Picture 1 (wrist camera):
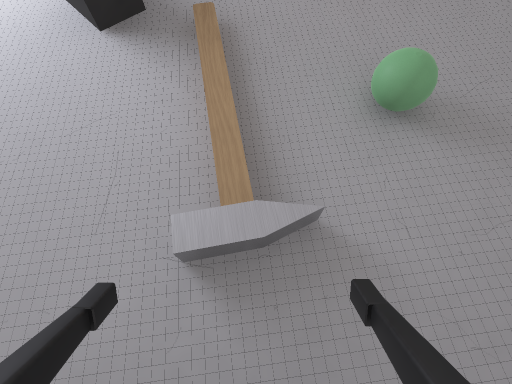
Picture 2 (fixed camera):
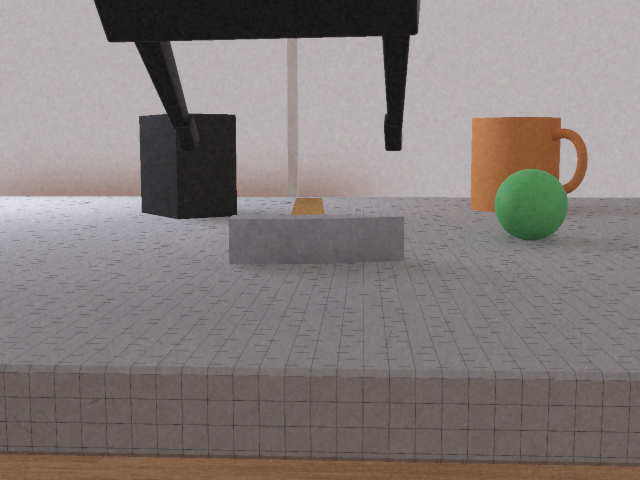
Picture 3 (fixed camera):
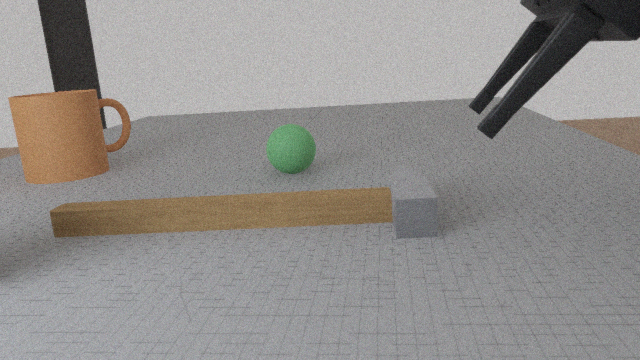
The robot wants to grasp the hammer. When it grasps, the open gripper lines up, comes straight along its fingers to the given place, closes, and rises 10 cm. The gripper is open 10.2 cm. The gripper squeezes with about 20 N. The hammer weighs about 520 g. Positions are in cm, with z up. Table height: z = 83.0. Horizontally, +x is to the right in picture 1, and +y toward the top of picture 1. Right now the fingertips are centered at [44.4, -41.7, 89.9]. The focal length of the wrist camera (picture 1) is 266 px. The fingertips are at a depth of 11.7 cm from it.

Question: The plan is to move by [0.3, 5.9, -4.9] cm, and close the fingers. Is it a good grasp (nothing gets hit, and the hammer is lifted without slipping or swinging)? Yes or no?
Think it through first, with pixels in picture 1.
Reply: Open fingertips: [174, 211] and [319, 209]
Their height above the table: 2.0 cm
Way in: a finger hits the hammer at [322, 207].
Answer: No
